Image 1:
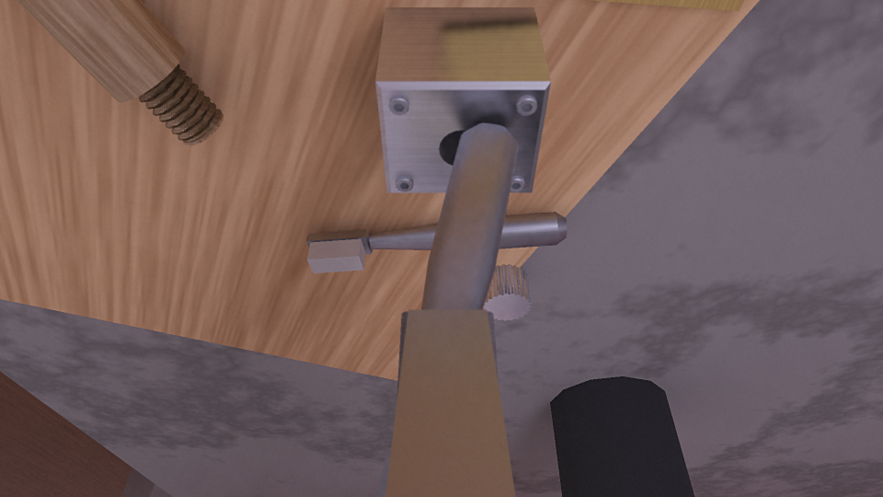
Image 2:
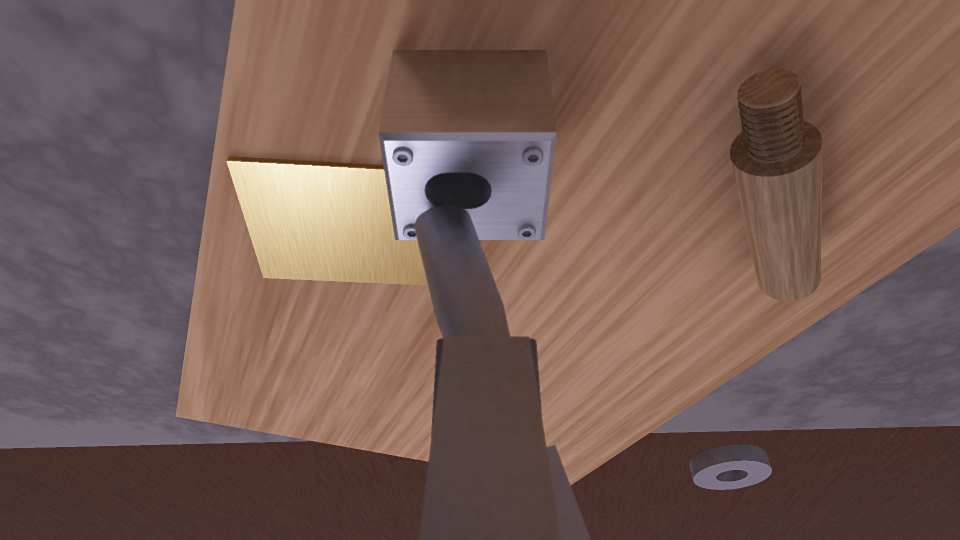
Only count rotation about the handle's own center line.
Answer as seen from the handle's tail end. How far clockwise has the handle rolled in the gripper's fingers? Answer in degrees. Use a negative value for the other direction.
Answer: 1

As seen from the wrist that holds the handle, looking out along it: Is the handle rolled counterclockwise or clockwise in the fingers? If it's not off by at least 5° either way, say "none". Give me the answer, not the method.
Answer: none
